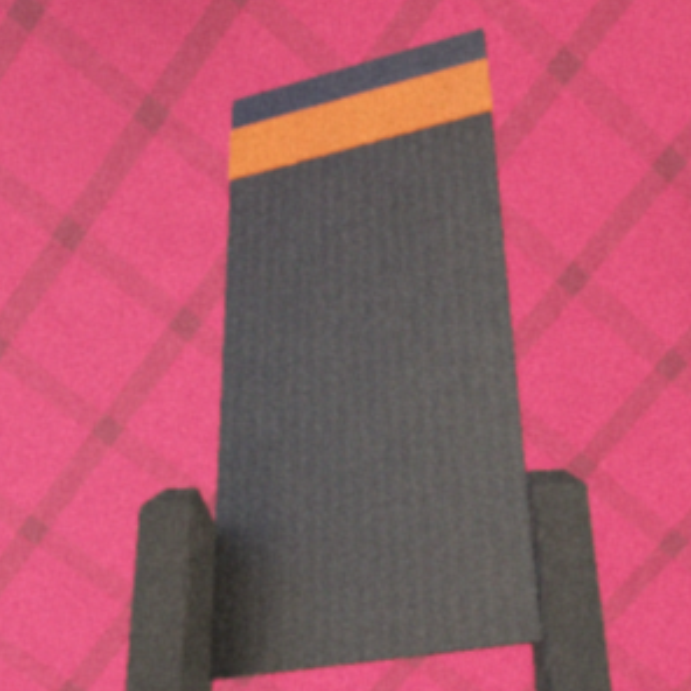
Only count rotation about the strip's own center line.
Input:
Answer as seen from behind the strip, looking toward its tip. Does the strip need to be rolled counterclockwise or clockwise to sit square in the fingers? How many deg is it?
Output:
14° clockwise

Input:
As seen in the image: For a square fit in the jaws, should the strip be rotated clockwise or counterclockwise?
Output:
clockwise

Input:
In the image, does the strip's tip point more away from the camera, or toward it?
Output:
away

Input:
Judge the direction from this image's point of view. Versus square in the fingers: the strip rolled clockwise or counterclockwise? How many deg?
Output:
14° counterclockwise
